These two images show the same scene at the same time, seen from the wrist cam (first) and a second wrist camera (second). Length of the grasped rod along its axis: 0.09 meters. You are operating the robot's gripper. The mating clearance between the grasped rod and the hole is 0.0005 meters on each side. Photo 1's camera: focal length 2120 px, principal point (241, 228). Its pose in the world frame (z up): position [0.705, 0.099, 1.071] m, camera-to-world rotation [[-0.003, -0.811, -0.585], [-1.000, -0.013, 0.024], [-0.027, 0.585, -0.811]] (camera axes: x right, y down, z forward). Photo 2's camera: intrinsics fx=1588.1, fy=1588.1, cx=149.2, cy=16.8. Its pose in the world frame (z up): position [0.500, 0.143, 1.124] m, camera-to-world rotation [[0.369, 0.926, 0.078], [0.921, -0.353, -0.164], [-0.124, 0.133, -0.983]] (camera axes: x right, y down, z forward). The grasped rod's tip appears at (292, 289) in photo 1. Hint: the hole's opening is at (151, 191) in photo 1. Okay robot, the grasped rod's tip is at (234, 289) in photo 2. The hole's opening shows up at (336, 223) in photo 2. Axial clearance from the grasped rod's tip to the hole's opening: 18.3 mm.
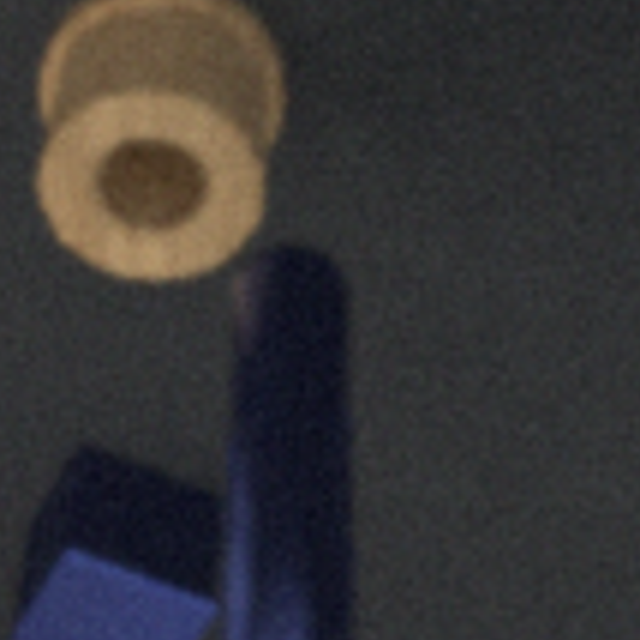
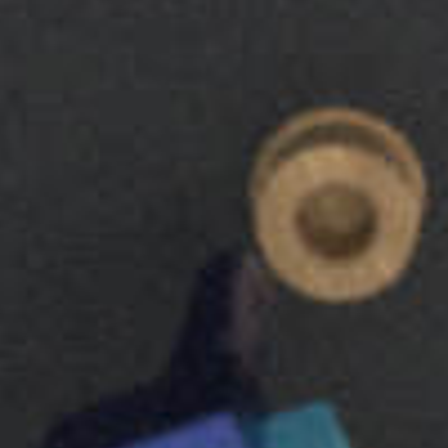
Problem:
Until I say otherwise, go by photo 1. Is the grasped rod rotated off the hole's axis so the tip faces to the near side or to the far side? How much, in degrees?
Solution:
0°

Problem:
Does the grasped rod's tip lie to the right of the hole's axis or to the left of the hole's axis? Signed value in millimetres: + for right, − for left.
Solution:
16.6

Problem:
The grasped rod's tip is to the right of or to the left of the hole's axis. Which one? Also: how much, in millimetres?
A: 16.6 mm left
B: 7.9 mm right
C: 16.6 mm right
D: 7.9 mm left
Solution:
C
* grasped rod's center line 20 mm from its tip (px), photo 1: (290, 410)
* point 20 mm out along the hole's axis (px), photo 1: (140, 296)
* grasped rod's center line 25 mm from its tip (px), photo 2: (220, 342)
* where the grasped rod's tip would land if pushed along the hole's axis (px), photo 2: (242, 256)
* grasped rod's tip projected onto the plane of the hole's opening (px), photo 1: (293, 193)
